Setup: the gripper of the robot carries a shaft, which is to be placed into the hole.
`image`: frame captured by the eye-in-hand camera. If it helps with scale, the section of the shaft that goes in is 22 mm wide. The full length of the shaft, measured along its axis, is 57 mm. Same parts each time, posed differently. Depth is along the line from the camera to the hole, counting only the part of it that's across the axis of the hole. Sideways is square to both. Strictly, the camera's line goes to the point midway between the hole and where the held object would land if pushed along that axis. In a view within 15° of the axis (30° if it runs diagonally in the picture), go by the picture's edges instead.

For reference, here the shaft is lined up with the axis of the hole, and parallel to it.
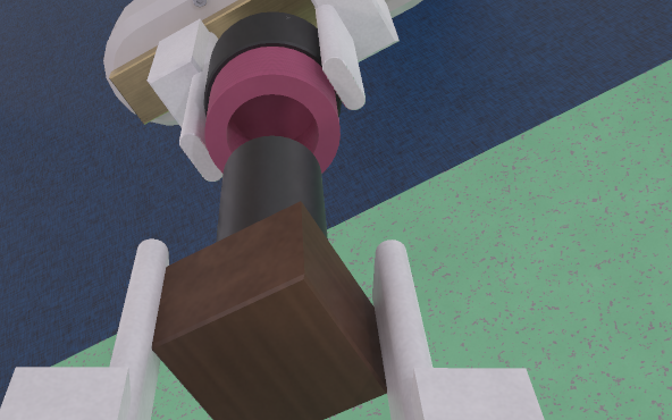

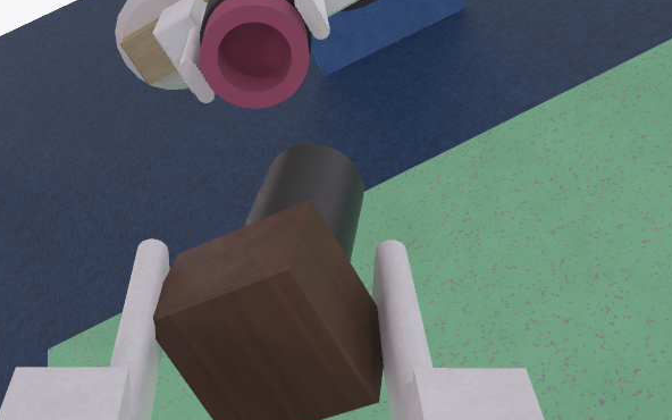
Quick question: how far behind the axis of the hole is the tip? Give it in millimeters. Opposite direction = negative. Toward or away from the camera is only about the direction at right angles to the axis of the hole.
5.6
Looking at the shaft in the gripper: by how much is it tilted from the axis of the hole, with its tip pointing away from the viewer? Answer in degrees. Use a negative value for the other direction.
-2
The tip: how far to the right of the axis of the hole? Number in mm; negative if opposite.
14.7
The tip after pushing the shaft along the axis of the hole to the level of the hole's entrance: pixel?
(303, 74)
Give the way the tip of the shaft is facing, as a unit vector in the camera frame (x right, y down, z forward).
[0.20, -0.39, 0.90]

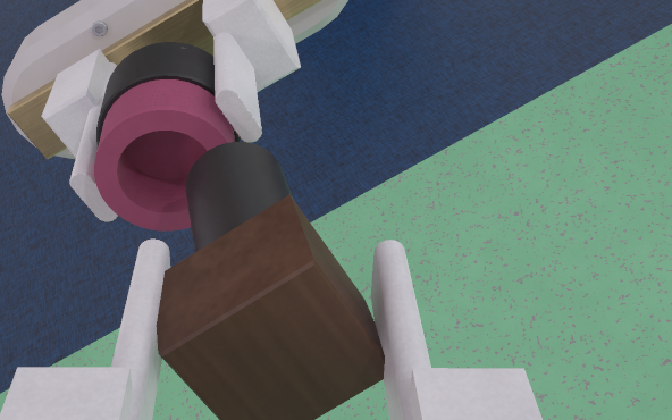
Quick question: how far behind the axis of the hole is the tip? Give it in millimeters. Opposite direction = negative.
-3.1
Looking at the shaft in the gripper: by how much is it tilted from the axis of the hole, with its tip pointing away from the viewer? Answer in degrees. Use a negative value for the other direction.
2
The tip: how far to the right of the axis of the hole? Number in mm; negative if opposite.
15.8
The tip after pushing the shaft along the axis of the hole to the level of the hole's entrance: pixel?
(233, 161)
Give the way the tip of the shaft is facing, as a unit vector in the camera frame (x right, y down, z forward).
[-0.18, -0.41, 0.90]

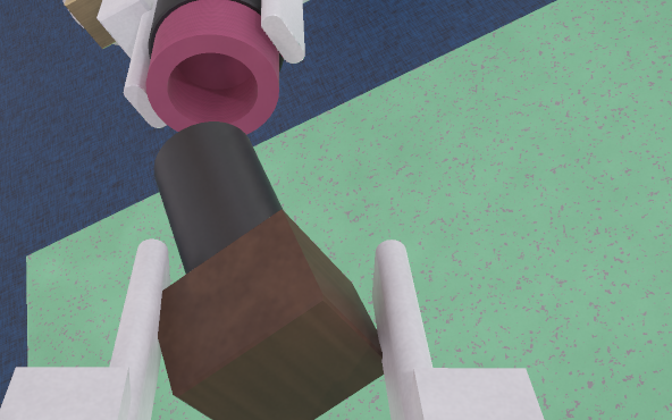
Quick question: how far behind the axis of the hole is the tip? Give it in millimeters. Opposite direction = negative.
-3.1
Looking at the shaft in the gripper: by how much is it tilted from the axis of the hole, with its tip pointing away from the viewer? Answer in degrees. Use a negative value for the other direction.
3
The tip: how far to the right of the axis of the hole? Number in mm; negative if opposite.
-0.3
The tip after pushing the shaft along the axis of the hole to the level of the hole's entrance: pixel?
(212, 80)
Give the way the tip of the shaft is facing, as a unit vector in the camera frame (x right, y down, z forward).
[-0.32, -0.57, 0.76]

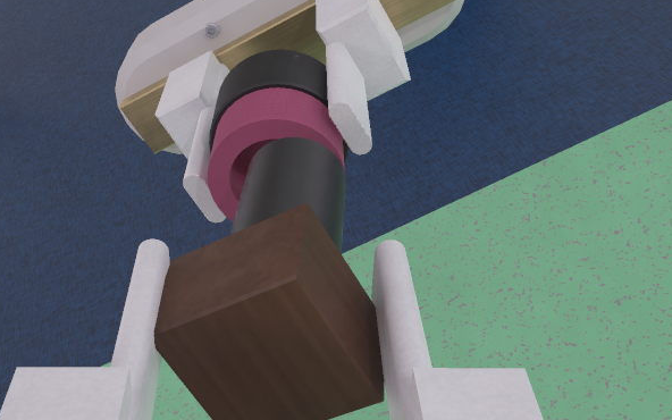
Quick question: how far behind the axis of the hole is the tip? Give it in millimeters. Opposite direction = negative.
-7.6
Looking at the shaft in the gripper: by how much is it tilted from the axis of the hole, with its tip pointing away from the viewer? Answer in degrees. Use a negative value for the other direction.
0
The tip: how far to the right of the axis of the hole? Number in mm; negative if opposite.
4.6
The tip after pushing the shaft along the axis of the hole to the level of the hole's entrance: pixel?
(296, 153)
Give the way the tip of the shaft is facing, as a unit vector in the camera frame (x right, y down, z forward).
[0.11, -0.44, 0.89]

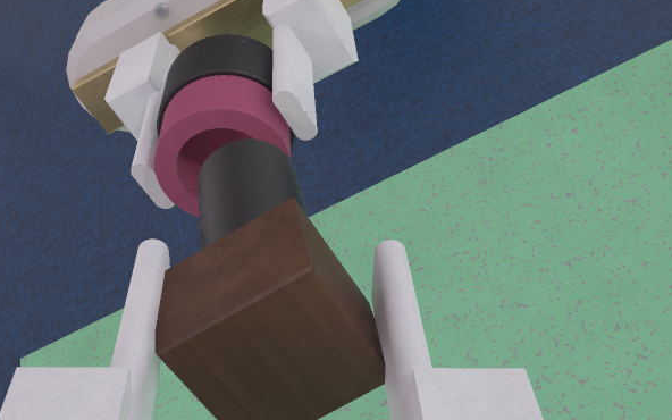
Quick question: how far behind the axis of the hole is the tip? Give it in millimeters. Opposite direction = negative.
-6.7
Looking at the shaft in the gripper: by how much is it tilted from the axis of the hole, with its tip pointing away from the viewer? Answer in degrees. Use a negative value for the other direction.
5
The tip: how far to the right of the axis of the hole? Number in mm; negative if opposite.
5.8
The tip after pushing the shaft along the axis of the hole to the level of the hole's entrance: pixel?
(248, 146)
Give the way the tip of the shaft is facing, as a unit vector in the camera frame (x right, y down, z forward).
[-0.12, -0.43, 0.90]

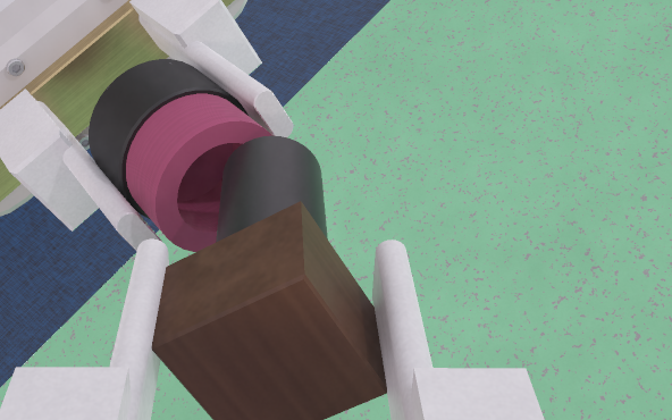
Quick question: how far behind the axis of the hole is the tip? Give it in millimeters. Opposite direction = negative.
2.9
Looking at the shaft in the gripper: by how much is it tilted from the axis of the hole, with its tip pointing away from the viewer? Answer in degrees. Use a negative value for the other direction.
20
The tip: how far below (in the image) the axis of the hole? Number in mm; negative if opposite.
-8.9
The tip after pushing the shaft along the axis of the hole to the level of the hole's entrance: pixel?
(255, 165)
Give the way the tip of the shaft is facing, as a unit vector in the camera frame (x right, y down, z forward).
[0.00, -0.45, 0.89]

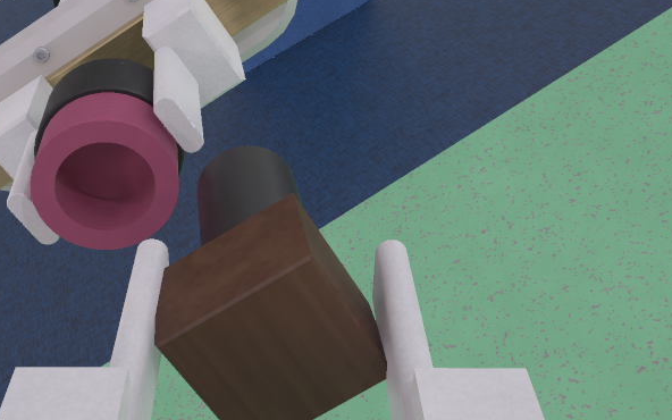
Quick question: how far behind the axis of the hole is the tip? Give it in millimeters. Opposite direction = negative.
-1.1
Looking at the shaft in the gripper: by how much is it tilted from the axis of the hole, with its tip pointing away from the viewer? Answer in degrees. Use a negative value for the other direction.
0
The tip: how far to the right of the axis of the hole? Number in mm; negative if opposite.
31.3
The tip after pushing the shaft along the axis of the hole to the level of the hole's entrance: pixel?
(243, 177)
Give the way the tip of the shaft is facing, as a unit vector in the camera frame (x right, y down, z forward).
[-0.13, -0.38, 0.92]
